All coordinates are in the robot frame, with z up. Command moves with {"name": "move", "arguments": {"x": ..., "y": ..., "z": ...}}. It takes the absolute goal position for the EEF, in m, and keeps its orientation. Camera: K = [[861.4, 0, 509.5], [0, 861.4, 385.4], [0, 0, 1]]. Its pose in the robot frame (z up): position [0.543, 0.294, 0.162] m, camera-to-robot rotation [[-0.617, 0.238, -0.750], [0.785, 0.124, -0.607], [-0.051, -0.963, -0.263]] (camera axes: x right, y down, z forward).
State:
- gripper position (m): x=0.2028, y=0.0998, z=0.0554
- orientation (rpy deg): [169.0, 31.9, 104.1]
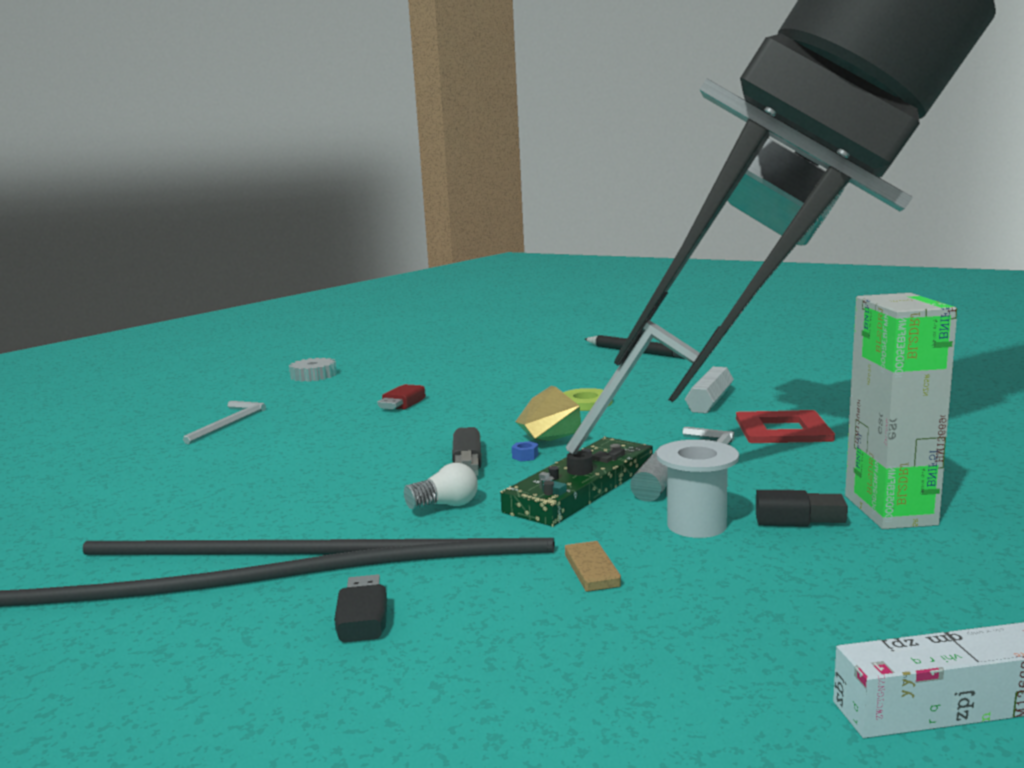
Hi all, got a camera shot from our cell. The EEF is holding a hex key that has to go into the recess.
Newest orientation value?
[169.0, 31.9, 104.1]
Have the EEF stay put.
{"name": "move", "arguments": {"x": 0.2028, "y": 0.0998, "z": 0.0554}}
